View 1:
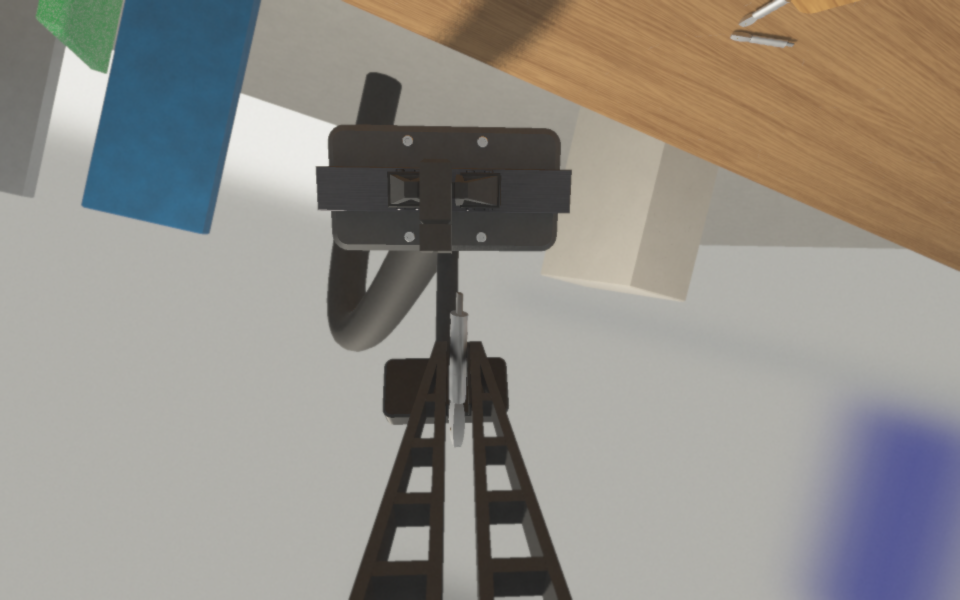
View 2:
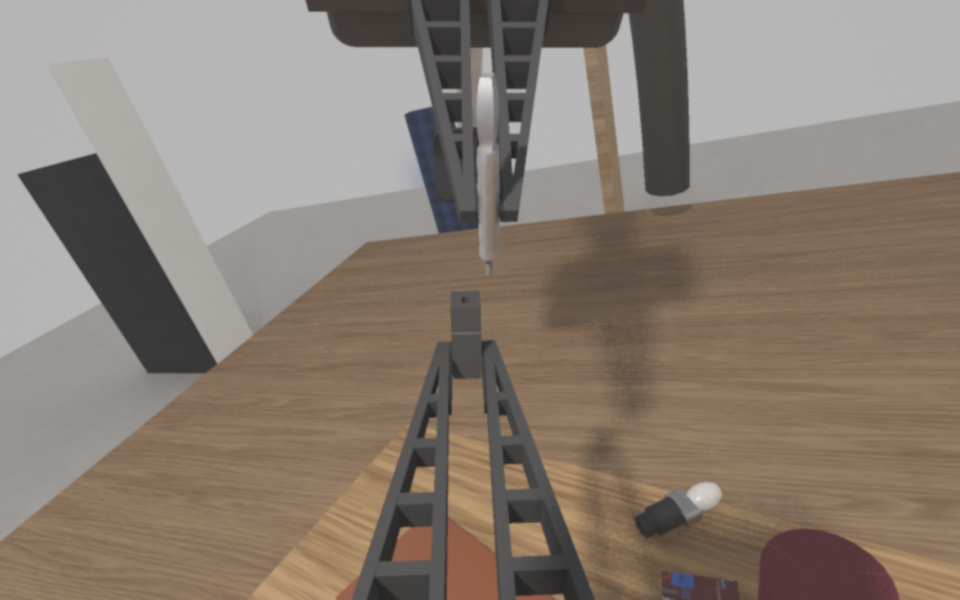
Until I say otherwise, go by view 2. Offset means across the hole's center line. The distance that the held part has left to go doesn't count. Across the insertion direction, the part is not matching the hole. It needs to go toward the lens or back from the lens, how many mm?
Back from the lens, 7.1 mm.
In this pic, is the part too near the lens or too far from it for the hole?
Too near
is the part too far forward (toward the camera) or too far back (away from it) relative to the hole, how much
too far forward, 7.1 mm
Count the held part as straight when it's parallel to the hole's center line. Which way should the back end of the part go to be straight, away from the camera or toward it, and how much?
Away from the camera, 9 degrees.
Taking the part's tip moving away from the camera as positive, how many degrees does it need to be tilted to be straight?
-9°
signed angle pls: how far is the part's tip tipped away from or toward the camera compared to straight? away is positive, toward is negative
+9°
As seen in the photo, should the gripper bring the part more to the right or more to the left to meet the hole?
It should bring it more to the left.
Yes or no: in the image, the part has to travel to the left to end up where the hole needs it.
Yes
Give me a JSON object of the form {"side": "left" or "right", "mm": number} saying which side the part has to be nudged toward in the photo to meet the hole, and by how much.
{"side": "left", "mm": 6.6}
